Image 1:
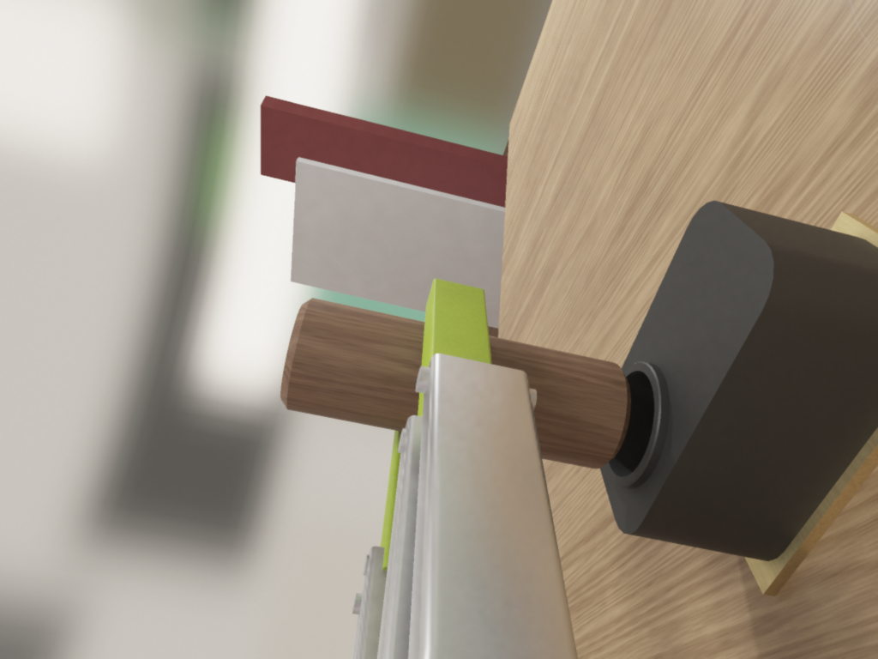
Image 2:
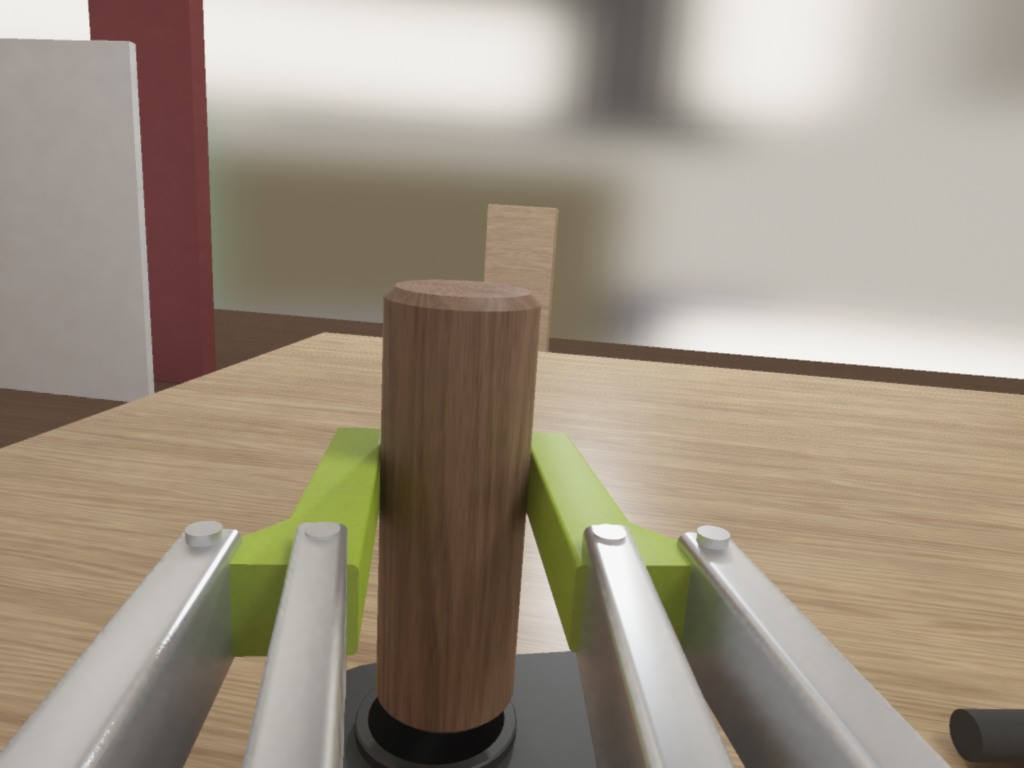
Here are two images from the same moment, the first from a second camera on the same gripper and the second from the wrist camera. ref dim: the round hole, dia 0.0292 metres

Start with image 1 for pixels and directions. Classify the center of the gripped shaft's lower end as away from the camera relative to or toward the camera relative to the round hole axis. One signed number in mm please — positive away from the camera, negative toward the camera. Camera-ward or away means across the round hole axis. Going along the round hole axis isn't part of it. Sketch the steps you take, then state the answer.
Image 1: tip at [609, 416], round hole at [628, 423]
Image 2: tip at [445, 691], round hole at [436, 714]
Let g be the gap along the axis, d the offset away from image 1's camera, and s the offset downward in image 1
s ≈ -0.7 mm
In image 1 it looks 5.1 mm out along the axis: 0.92 g + 0.4 d = 5.1
In image 2 it looks 1.5 mm across the axis (right is positive): -0.65 d - 0.76 s = 1.5
Solving: g = 6.2 mm, d = -1.5 mm
Final answer: -1.5
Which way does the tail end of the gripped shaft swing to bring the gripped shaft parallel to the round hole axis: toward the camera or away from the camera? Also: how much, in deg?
Away, 1 degree
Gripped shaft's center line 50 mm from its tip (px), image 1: [428, 379]
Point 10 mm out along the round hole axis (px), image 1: [593, 415]
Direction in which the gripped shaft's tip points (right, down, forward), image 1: [0.97, 0.21, 0.11]
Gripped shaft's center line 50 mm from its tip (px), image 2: [455, 469]
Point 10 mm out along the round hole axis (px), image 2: [438, 673]
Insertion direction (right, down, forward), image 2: [-0.06, 0.97, 0.23]
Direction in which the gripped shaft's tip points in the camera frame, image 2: [-0.06, 0.97, 0.24]
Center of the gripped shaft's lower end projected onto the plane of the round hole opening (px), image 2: [444, 717]
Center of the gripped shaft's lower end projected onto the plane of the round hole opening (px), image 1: [631, 421]
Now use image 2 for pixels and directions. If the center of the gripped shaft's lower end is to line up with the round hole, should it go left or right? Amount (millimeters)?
Left, 1.5 mm
